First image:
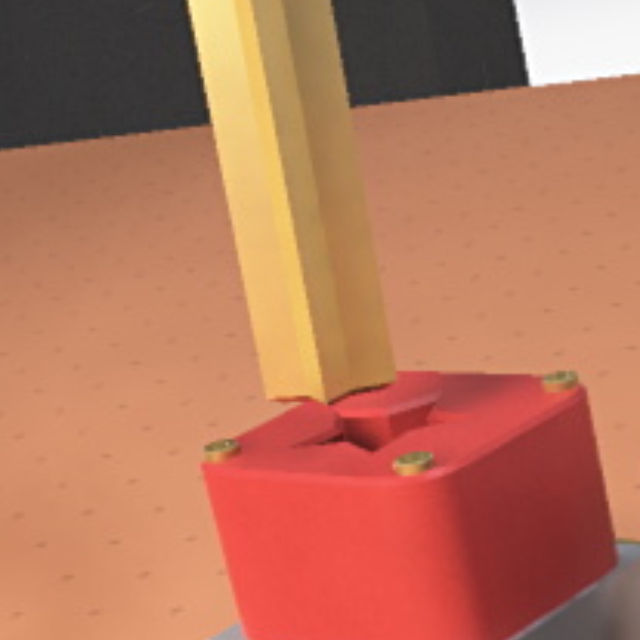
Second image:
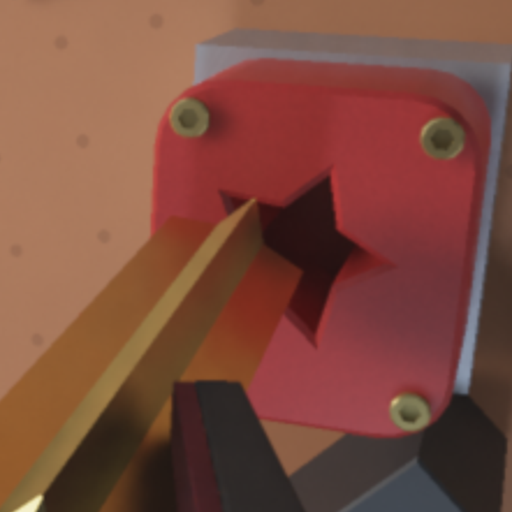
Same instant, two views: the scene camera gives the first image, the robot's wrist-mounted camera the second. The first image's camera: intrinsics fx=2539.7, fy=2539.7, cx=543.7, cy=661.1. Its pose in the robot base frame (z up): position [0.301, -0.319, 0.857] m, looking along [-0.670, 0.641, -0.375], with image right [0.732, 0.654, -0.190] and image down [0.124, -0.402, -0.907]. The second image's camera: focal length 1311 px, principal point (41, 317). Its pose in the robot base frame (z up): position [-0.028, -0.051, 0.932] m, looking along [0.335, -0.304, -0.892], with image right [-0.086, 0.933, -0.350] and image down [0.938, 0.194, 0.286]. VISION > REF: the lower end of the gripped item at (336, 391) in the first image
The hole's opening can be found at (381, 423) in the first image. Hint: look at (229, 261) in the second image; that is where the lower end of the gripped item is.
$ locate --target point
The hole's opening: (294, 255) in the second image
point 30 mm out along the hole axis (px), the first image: (337, 229)
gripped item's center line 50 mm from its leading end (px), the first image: (272, 50)
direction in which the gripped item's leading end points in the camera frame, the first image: [0.15, 0.92, 0.36]
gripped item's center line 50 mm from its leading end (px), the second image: (143, 389)
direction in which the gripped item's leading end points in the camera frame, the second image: [0.31, -0.31, 0.90]
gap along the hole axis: 8 mm
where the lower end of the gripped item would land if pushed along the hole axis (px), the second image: (241, 247)
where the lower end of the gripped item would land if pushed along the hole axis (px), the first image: (347, 441)
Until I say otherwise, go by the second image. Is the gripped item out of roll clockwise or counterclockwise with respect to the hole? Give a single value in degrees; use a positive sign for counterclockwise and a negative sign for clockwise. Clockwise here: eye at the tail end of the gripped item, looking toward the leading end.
-0.4
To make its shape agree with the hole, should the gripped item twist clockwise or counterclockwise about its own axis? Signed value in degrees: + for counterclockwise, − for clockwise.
0.4
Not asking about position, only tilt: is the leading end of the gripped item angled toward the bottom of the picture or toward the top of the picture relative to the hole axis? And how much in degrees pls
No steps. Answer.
up, 1.1°
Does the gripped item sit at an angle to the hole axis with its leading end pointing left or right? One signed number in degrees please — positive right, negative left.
-2.5
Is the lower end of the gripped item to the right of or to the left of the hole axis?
left
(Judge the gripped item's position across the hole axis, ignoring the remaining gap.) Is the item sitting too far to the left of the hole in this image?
Yes
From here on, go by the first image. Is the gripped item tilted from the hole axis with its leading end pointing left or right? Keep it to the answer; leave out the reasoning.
left
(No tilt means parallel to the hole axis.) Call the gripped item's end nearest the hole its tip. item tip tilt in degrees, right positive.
-2.5
